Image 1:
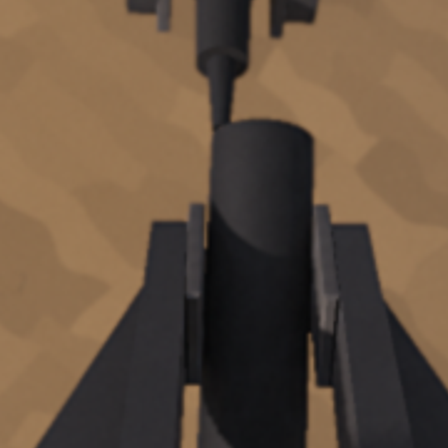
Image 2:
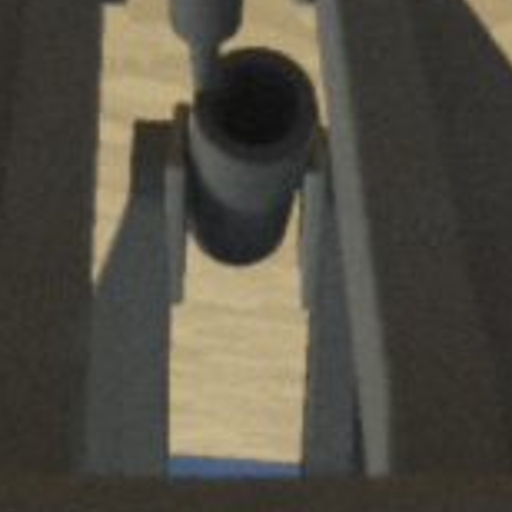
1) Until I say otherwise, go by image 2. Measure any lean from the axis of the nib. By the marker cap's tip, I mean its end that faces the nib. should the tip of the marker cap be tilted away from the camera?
yes

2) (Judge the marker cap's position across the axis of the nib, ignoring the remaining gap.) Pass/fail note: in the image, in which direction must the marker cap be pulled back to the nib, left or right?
Left

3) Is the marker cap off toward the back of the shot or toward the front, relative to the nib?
Toward the front

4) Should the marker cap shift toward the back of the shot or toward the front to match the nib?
Toward the back

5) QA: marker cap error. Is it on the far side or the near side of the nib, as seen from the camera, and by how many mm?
Near side, 0.9 mm

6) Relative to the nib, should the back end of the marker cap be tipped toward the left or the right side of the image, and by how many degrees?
Toward the right side, 2 degrees

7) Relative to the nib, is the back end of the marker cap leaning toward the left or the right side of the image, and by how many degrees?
Toward the left side, 2 degrees

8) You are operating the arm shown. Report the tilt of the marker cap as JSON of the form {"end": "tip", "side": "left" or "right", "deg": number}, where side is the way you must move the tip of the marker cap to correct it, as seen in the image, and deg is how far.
{"end": "tip", "side": "left", "deg": 2}
